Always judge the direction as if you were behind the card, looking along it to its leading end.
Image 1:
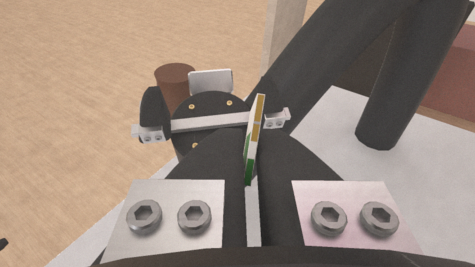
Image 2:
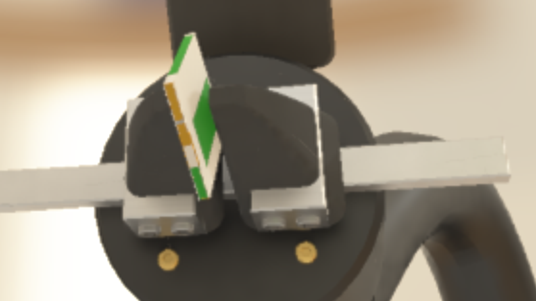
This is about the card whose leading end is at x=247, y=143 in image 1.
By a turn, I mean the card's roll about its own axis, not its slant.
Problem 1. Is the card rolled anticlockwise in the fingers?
no
